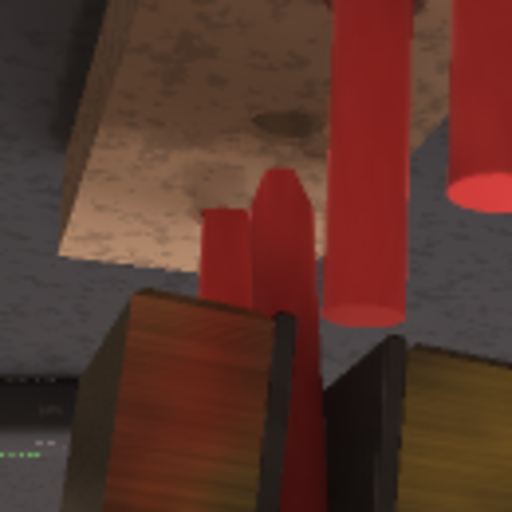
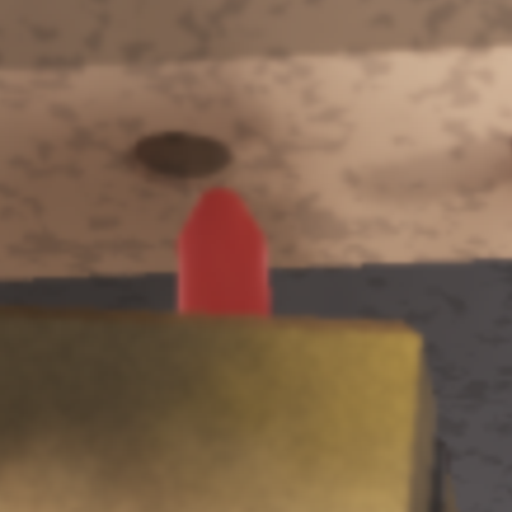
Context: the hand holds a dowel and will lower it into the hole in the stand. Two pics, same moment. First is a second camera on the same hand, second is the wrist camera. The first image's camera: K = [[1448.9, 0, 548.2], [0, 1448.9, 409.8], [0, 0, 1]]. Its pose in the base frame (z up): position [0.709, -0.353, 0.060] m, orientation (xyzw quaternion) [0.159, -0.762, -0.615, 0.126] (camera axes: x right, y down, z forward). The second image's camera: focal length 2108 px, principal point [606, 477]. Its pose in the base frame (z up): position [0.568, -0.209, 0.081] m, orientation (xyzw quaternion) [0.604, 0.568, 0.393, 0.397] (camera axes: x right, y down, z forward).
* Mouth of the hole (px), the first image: [289, 129]
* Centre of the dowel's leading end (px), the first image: [279, 171]
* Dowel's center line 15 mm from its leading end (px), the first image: [287, 345]
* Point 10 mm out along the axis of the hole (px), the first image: [284, 242]
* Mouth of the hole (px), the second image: [182, 162]
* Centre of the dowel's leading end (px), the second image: [219, 200]
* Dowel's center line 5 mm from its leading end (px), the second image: [222, 265]
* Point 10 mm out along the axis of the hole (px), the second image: [174, 302]
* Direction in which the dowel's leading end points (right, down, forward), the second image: [-0.13, -0.87, 0.48]
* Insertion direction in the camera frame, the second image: [-0.02, -0.93, 0.38]
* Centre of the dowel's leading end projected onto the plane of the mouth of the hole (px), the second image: [221, 161]
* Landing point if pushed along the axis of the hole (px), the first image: [281, 139]
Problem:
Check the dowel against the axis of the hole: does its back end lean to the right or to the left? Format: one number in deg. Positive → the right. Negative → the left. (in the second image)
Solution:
4
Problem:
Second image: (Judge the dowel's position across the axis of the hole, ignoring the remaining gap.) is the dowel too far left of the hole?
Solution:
no
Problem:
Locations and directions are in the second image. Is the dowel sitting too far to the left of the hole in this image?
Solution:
No
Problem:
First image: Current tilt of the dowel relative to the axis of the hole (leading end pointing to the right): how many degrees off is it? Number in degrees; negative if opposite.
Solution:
-5
